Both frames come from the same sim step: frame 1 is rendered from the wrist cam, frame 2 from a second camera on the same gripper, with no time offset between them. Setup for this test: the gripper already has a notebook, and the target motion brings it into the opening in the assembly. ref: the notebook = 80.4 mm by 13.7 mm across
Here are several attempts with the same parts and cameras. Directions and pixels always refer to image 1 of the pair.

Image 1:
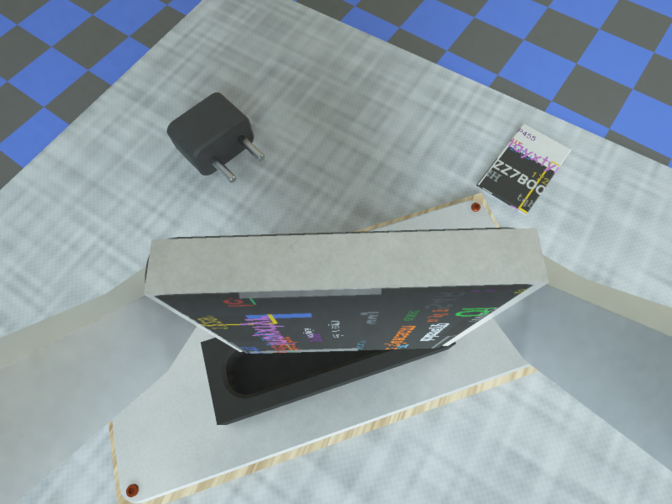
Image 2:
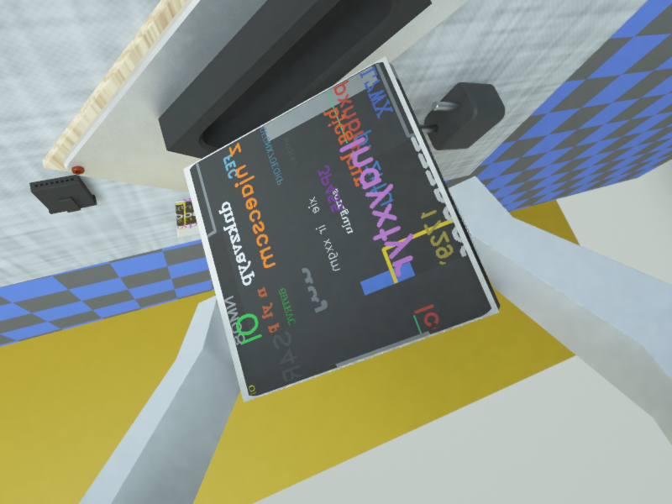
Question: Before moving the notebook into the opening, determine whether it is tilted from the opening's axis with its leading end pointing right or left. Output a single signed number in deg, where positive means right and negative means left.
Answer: 0
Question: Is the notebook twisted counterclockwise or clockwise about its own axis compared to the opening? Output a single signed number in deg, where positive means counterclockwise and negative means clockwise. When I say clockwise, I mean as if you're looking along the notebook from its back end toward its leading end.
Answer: -16
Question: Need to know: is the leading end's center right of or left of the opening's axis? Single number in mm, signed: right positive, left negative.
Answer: +6.1
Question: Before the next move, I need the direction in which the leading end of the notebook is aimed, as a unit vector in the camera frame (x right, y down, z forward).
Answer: [0.01, 0.36, 0.93]

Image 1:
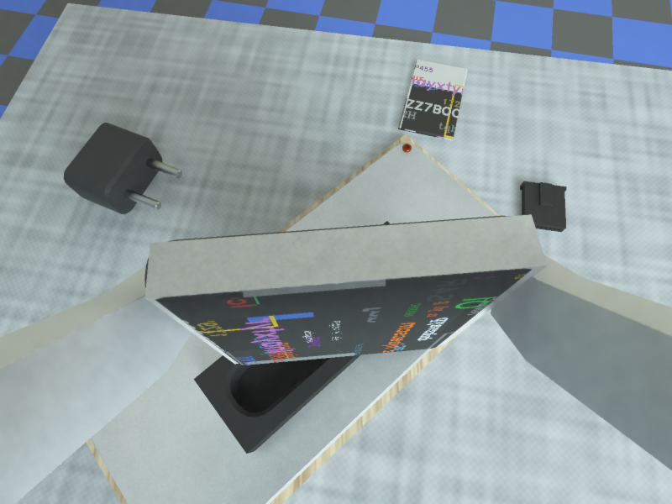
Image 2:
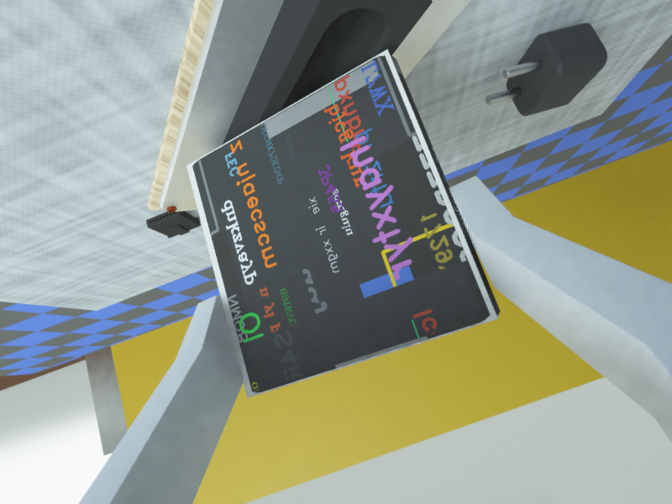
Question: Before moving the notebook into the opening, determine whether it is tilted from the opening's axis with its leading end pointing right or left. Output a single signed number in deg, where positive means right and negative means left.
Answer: -2
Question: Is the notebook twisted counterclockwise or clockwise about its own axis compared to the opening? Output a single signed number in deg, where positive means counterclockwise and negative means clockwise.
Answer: -36
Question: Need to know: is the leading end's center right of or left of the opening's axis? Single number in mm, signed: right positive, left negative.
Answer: +5.4
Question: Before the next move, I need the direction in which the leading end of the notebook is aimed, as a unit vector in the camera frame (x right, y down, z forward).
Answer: [-0.01, 0.40, 0.92]

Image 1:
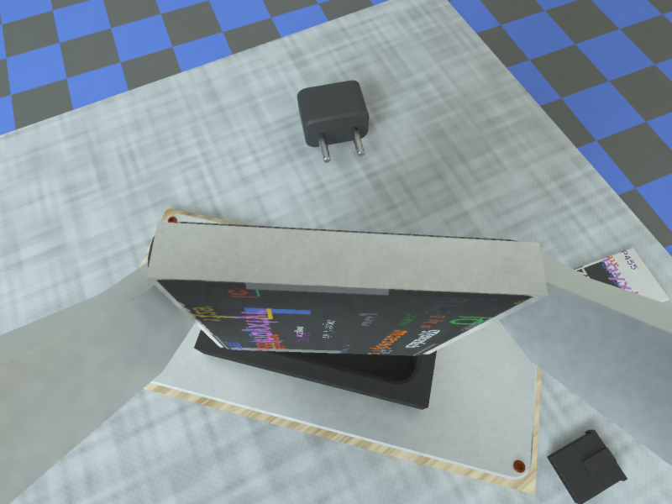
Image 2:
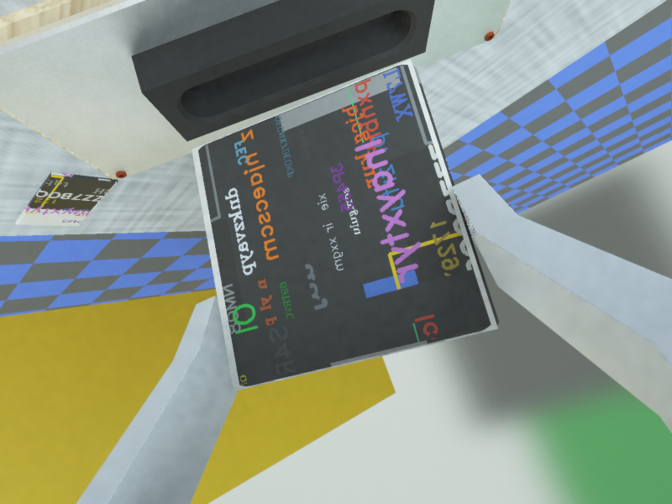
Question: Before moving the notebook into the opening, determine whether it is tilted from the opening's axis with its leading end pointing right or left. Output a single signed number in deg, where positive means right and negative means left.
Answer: -6
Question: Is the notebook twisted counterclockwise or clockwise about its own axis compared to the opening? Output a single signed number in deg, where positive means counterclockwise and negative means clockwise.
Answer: +13
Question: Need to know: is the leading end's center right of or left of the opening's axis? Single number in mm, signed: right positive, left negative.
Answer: +4.1
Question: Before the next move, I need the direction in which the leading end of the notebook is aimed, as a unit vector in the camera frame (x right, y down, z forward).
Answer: [-0.09, 0.37, 0.93]

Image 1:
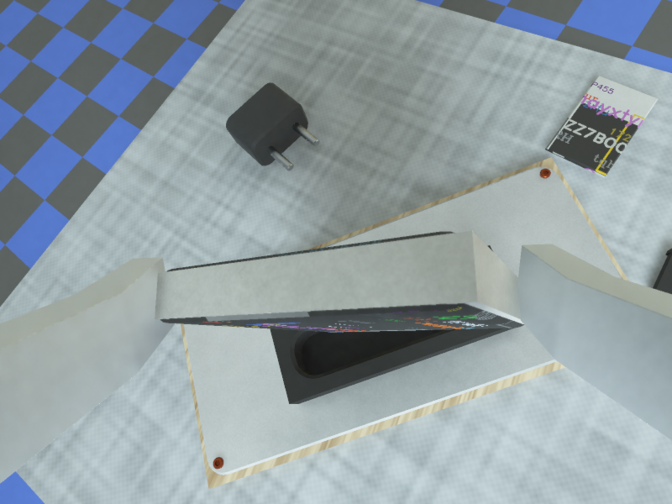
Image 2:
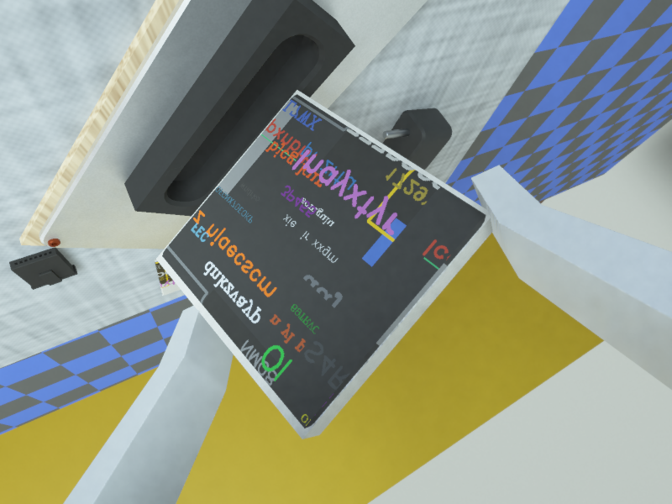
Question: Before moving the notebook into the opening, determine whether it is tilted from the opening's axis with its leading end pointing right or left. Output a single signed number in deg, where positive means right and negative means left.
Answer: +19
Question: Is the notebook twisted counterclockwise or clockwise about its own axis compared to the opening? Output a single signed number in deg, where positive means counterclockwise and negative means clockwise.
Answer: -20
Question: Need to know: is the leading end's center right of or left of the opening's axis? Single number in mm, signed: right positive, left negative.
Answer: +9.8
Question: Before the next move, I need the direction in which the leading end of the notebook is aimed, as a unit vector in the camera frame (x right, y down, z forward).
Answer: [0.50, 0.19, 0.84]

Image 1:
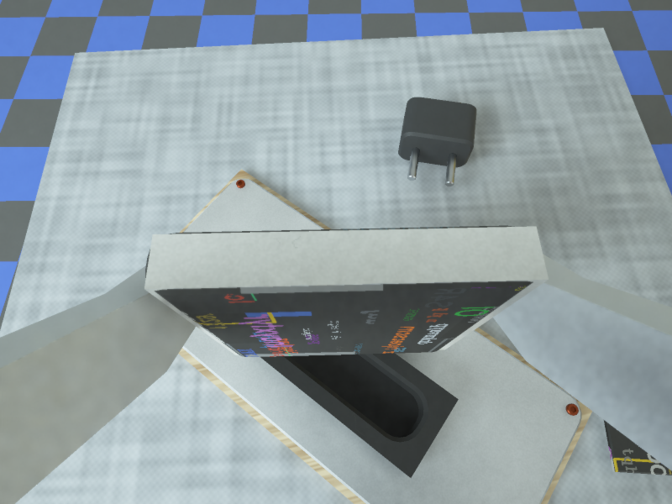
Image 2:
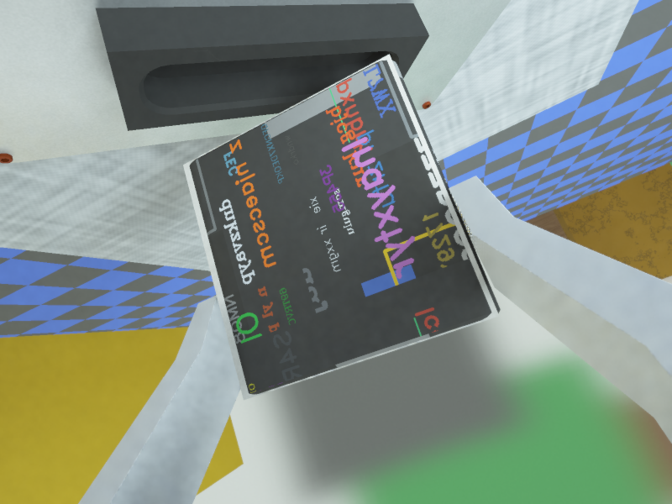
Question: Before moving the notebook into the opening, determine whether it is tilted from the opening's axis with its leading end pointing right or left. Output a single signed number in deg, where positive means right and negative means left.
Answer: -1
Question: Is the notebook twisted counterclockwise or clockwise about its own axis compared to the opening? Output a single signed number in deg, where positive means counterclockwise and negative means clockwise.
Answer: +38
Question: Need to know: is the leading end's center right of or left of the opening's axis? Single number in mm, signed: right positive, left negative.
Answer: +4.4
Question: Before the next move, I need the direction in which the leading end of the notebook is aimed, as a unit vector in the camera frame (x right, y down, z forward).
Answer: [-0.01, 0.38, 0.92]

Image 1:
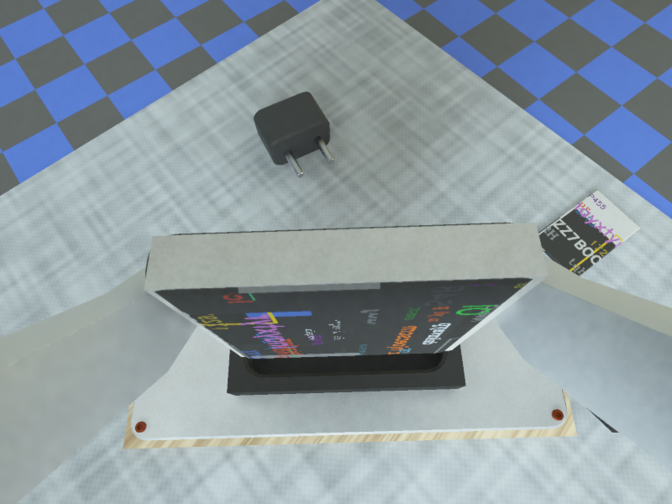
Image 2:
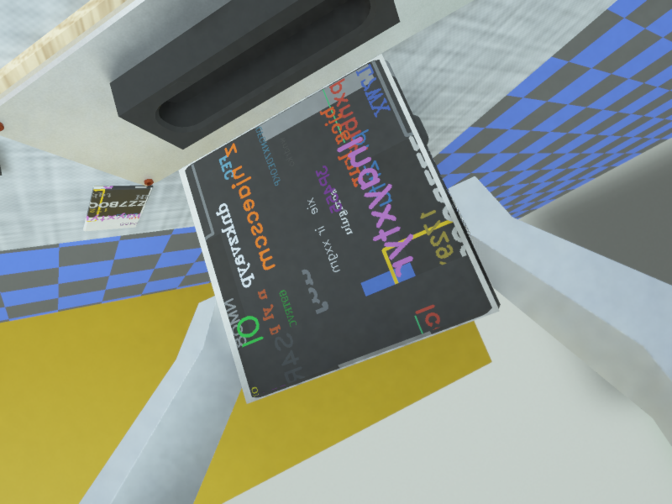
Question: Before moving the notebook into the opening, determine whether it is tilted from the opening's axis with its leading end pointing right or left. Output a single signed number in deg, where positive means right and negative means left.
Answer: 0
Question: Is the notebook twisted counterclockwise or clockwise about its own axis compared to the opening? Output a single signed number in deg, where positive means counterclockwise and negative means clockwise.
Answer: 0
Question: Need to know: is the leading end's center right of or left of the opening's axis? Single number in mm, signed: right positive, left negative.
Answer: 0.0
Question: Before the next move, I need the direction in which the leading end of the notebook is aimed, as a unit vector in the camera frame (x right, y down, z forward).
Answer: [0.02, 0.39, 0.92]
